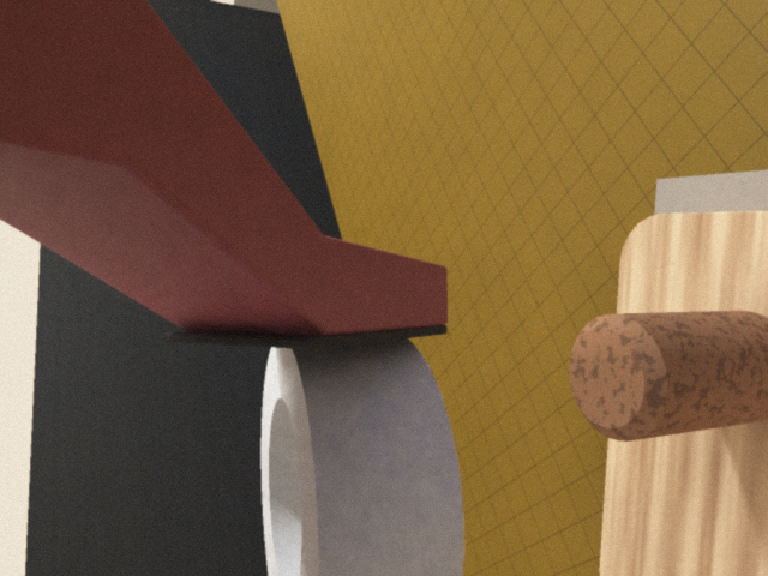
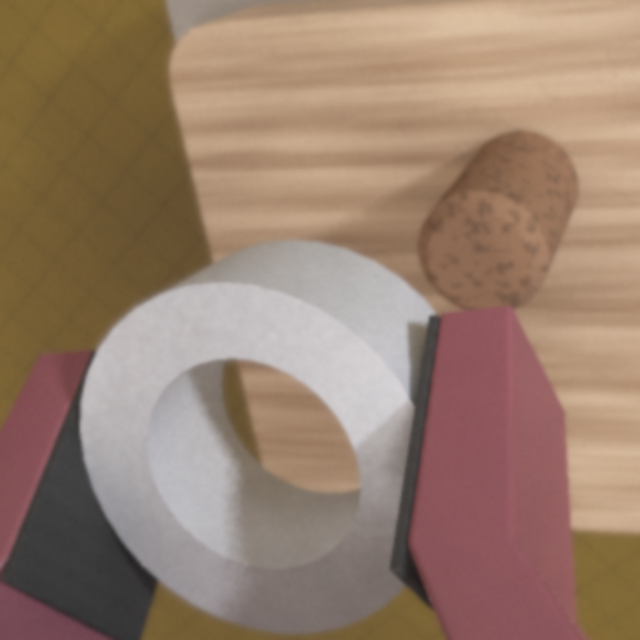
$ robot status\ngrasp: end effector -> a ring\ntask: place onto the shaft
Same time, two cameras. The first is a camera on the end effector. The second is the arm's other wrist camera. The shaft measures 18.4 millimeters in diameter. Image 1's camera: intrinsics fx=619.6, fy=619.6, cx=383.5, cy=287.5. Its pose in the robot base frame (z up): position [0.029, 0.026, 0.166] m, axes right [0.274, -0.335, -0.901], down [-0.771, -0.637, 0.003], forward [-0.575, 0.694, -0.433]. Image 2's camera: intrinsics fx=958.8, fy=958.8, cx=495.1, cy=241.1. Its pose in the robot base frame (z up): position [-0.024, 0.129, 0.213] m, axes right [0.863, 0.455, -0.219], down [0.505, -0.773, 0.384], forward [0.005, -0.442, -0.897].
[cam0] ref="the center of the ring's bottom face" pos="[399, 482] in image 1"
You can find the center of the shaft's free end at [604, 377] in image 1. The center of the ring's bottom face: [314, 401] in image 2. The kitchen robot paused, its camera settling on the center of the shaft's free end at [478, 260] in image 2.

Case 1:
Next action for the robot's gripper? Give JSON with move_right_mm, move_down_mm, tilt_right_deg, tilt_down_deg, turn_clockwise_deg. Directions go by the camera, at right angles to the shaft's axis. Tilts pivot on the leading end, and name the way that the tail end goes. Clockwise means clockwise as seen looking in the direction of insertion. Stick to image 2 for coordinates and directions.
{"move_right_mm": 9.9, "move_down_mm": -2.7, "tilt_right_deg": 1, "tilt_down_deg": 7, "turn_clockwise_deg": 0}
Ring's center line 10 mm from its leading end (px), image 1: [317, 490]
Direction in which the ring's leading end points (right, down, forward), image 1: [0.95, 0.00, 0.32]
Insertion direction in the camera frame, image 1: [0.90, 0.00, 0.43]
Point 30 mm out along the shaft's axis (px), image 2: [412, 373]
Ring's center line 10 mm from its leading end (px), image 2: [270, 446]
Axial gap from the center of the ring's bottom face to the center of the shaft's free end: 34 mm
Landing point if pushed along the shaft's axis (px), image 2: [408, 271]
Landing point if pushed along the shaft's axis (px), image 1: [607, 449]
